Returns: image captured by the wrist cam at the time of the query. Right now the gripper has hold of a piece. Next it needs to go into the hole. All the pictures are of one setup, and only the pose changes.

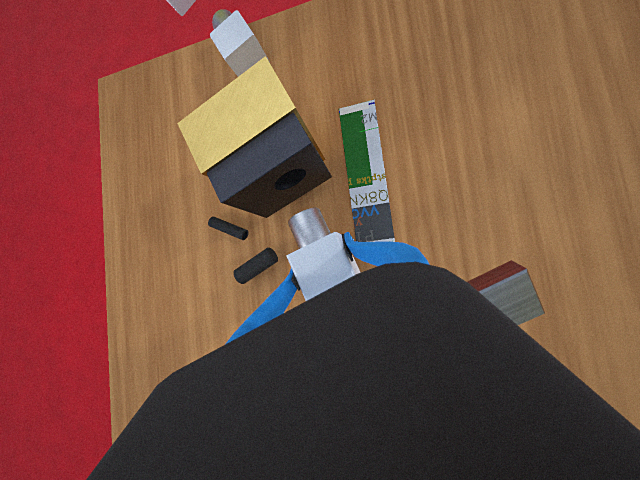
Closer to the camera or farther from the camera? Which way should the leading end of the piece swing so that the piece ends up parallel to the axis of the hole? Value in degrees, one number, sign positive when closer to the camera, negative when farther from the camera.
-2

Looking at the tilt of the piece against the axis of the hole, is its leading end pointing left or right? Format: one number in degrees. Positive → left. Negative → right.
-4

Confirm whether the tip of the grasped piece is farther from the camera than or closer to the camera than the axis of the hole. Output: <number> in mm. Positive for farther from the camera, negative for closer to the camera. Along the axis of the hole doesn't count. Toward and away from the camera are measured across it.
-5.8

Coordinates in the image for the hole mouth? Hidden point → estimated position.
(290,179)

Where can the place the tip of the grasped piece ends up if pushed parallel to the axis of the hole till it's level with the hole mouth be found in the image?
(283,179)

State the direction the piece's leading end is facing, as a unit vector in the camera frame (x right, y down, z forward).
[-0.41, -0.90, 0.15]

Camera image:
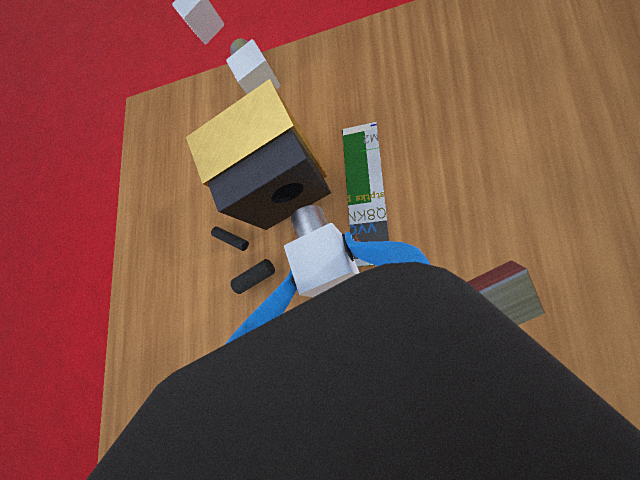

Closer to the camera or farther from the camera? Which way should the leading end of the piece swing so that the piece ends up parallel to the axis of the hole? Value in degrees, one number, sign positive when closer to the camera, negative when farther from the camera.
7

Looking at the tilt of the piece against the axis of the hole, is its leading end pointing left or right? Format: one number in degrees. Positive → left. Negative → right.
-4

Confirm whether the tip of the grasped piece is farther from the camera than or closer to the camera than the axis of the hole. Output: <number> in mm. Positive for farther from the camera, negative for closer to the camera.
-4.7

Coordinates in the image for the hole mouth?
(287,193)

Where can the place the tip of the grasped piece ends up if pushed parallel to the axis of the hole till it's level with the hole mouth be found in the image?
(293,187)

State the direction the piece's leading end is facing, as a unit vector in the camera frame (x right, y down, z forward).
[-0.33, -0.87, 0.37]

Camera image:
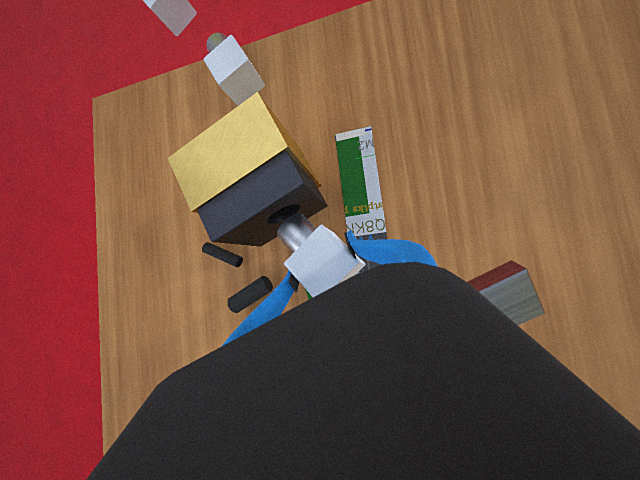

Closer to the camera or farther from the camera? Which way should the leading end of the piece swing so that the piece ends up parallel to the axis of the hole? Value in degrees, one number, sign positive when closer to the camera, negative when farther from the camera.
9

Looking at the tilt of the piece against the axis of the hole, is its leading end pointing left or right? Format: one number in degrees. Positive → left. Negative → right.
15

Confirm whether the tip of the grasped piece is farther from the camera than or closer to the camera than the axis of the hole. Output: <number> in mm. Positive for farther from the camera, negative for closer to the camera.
0.0

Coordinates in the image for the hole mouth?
(283,214)

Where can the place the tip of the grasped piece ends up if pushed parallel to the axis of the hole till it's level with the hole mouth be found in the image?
(284,214)

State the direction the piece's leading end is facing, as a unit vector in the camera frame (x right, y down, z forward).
[-0.67, -0.68, 0.29]

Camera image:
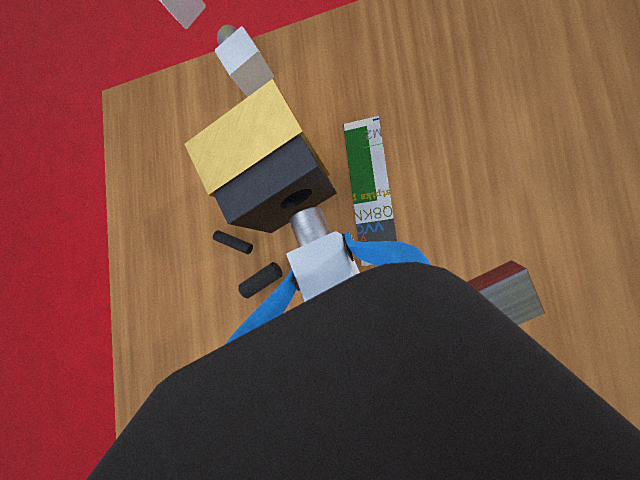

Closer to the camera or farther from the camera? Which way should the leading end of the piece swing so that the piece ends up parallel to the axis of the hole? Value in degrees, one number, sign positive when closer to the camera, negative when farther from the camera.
-1

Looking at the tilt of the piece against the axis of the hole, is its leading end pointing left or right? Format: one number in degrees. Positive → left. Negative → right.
-6

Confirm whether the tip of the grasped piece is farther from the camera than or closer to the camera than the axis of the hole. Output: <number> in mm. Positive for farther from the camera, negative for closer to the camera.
-8.8

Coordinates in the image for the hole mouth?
(296,199)

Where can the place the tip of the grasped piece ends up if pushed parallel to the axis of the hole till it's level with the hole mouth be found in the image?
(294,194)

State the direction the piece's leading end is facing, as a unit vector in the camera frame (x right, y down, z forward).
[-0.38, -0.91, 0.16]

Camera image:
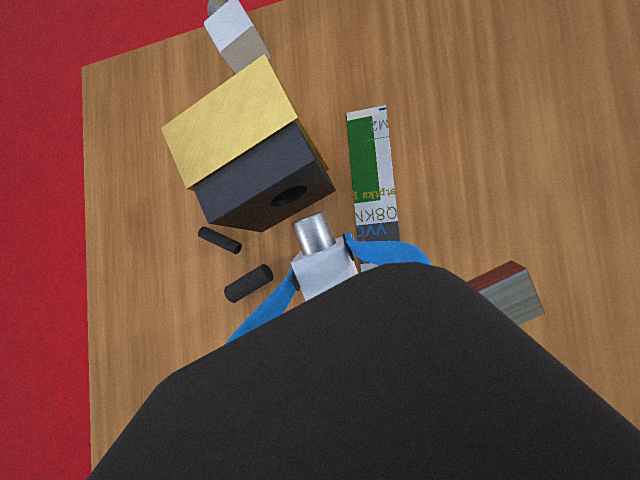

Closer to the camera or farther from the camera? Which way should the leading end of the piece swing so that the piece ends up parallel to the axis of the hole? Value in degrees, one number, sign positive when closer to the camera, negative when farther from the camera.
-16

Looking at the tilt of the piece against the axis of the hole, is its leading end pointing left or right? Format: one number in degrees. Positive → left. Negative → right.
-6

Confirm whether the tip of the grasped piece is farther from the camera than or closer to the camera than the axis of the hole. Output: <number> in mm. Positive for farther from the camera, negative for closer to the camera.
5.1

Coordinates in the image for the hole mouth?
(289,196)

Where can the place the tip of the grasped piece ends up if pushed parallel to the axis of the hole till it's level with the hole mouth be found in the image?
(297,195)

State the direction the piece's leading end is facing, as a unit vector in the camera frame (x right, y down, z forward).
[-0.34, -0.93, -0.14]

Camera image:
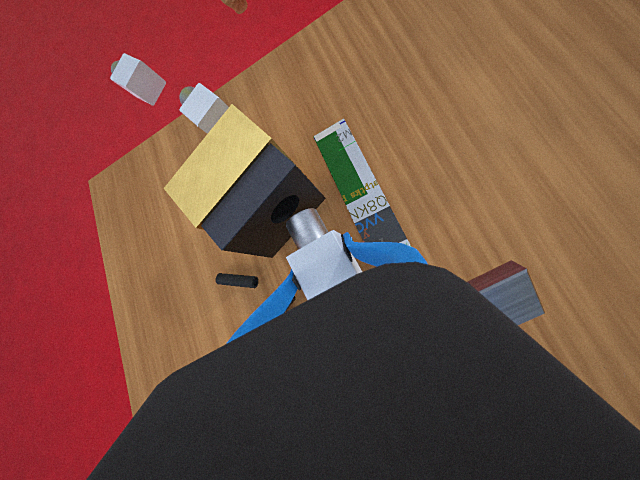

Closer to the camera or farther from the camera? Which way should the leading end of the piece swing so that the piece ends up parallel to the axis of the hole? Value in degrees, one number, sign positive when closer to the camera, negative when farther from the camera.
-8

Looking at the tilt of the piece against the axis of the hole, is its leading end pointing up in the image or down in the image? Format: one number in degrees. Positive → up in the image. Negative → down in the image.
17

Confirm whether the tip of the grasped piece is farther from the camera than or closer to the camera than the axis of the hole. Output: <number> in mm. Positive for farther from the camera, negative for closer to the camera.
-1.6

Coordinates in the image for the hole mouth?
(285,209)

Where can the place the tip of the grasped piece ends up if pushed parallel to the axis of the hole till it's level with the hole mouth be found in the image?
(288,205)

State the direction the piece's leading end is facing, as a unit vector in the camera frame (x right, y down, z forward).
[-0.47, -0.87, 0.17]

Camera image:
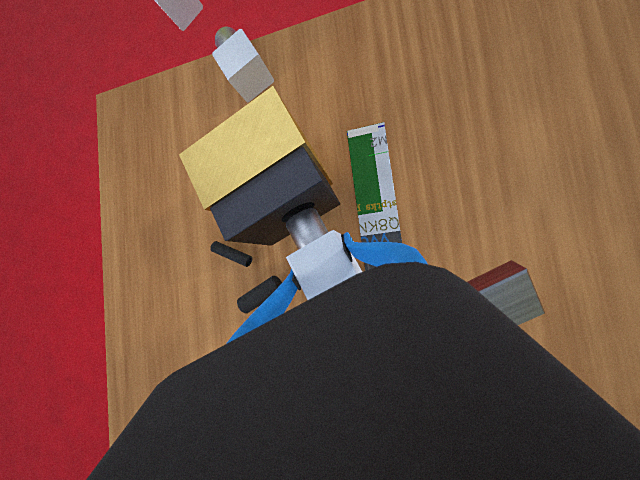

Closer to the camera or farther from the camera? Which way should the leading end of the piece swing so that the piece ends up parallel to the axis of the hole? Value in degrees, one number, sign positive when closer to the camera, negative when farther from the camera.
0

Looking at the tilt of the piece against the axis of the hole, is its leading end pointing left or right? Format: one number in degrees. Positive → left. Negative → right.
0

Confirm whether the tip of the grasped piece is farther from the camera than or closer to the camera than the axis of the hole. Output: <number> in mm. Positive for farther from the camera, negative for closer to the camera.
0.0

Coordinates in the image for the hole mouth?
(298,212)

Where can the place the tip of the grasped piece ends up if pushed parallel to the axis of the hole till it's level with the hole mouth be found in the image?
(298,212)

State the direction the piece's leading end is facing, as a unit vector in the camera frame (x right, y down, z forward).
[-0.47, -0.87, 0.17]

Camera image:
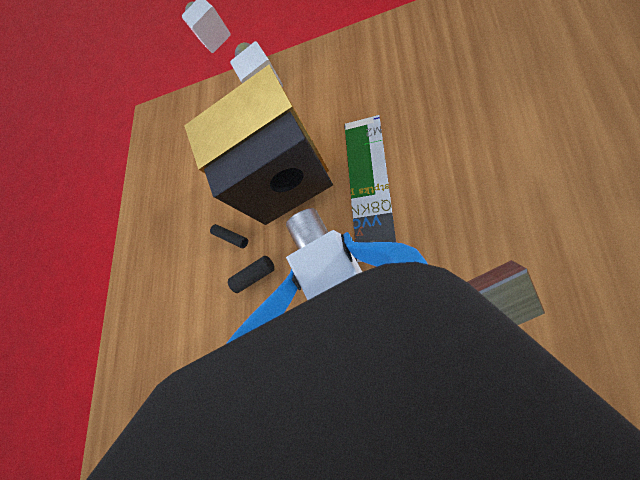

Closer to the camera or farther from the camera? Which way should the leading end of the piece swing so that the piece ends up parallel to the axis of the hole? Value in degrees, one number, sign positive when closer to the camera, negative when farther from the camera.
-10

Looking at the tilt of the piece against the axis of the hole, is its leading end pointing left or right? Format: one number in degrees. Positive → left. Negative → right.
3

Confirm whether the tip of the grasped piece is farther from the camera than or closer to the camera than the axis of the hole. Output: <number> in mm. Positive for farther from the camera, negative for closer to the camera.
1.8

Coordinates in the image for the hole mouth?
(286,180)

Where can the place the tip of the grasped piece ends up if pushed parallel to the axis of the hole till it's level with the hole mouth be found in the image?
(285,183)

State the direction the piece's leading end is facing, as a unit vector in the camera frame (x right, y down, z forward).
[-0.47, -0.87, 0.17]
